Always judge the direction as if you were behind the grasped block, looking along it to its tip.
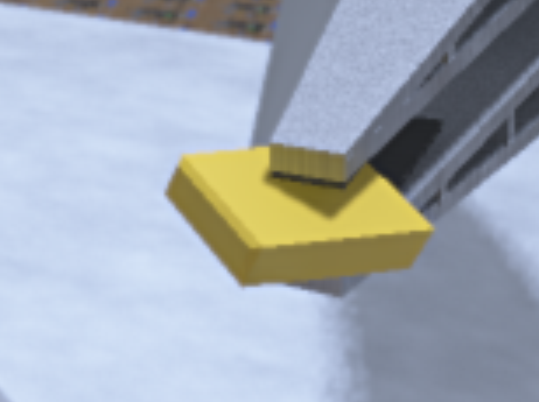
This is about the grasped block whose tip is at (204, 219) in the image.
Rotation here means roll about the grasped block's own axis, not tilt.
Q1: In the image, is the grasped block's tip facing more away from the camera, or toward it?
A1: toward

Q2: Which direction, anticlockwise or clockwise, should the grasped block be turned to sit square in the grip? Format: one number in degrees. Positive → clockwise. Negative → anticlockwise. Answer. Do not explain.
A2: 18

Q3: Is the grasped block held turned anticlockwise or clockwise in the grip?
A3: anticlockwise
